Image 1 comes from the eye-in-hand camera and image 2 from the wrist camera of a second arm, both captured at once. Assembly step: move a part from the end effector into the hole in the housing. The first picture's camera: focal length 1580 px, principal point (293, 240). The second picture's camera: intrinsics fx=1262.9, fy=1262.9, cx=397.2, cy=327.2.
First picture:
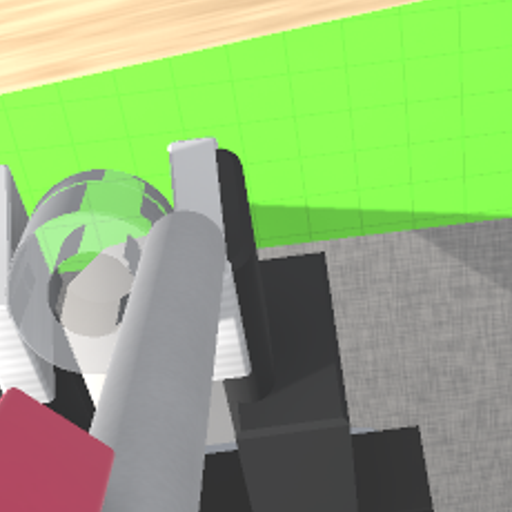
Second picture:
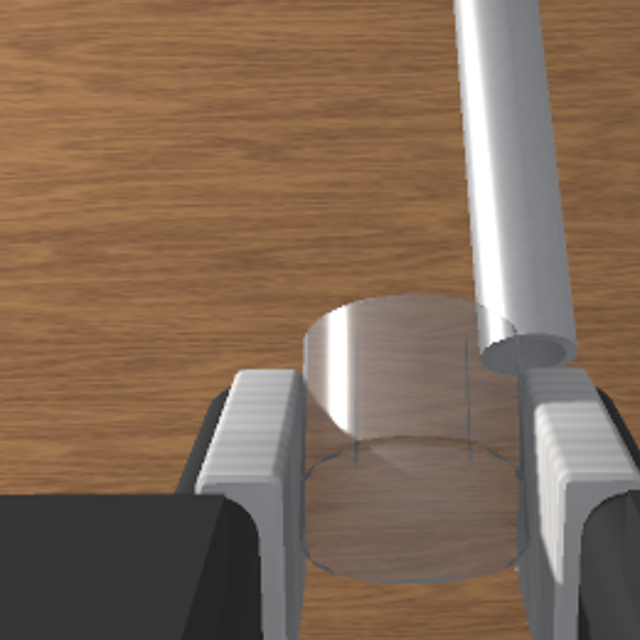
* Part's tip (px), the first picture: (185, 250)
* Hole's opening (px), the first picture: (92, 294)
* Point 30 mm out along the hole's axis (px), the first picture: (72, 377)
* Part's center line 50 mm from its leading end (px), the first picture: (159, 382)
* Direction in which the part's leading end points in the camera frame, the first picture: [-0.01, -0.27, 0.96]
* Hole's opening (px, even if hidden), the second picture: (411, 341)
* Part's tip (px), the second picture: (528, 355)
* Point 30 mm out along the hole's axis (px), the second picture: (408, 113)
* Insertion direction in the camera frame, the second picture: [0.01, 0.90, -0.43]
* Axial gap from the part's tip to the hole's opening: 0 mm
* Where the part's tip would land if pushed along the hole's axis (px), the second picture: (529, 358)
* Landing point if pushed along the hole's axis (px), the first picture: (185, 249)
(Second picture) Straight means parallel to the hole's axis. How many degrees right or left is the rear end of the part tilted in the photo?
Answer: 2° left.
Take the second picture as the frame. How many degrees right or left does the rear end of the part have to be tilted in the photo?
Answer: 2° right.
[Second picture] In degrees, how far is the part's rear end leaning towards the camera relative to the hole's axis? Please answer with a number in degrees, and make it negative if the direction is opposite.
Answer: -1
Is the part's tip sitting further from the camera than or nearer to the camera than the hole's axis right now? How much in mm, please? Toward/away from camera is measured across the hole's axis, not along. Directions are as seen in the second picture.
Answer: Further, 6 mm
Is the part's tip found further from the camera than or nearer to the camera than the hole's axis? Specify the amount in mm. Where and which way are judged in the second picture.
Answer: Further, 6 mm
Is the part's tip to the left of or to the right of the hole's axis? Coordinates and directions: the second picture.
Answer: Right
